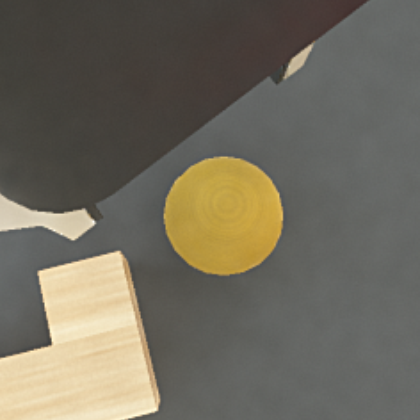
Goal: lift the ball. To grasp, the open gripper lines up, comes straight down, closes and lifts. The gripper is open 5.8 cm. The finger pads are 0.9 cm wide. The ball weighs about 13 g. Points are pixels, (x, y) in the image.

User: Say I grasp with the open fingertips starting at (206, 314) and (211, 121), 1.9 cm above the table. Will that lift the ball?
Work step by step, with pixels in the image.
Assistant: Way in: clear.
The fingers overlap it by 1.6 cm from their tips.
Width at the pads: 3.4 cm
Once gripped, the pads press on it about 10° from head-on.
Weight: about 13 g
Center of mass: (223, 216), 0.4 cm horizontally from the middle of where it's gripped
The pads can hold that.
Answer: Yes.
